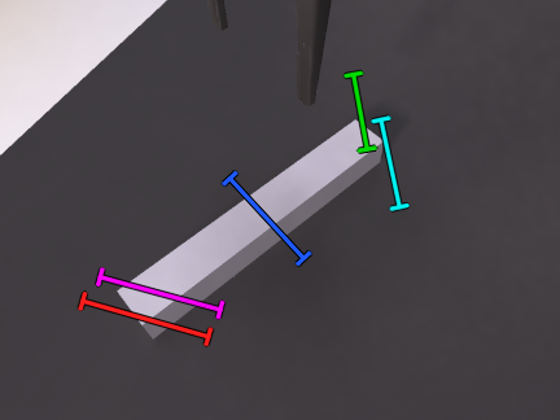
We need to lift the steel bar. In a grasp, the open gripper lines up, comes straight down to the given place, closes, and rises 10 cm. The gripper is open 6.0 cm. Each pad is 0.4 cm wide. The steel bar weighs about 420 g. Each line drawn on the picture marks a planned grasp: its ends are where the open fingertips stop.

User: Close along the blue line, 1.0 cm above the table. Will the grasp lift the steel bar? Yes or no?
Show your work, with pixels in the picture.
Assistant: Open fingertips: (229, 178) and (303, 258)
Way in: clear.
The fingers overlap it by 0.8 cm from their tips.
Width at the pads: 2.0 cm
Once gripped, the pads press on it head-on.
Weight: about 420 g
Center of mass: (263, 219), 0.1 cm horizontally from the middle of where it's gripped
The pads can hold that.
Answer: Yes
